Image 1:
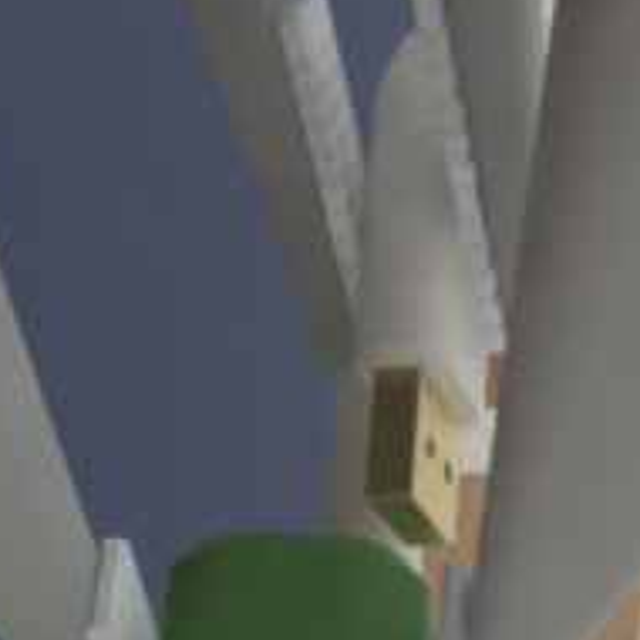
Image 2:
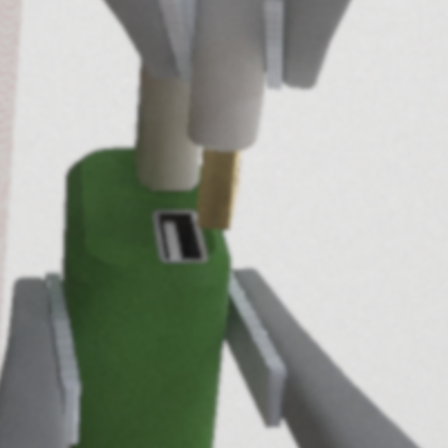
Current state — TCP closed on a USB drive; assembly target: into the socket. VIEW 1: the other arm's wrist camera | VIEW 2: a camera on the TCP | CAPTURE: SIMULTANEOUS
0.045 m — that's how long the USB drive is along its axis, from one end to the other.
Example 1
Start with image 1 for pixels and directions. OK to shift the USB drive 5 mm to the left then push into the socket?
No. Roll the USB drive 15° anticlockwise, as seen from its rear end. Then make that move, and slide it straight in.
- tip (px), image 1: (409, 523)
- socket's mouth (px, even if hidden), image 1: (349, 564)
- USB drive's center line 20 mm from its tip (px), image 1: (425, 314)
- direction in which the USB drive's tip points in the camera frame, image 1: [-0.08, 0.96, -0.26]
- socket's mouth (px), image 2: (179, 235)
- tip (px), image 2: (217, 209)
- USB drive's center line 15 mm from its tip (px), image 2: (226, 106)
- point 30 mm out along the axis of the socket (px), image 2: (196, 26)
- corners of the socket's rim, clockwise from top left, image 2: (157, 213), (191, 213), (203, 259), (165, 260)
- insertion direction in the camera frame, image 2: [-0.09, 0.94, 0.32]
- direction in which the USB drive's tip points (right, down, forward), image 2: [-0.09, 0.95, 0.30]
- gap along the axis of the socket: 4 mm
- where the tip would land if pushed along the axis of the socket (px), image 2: (215, 235)
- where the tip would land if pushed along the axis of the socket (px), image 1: (406, 567)
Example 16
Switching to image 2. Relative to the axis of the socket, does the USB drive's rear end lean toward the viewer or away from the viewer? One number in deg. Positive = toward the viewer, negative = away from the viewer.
-1
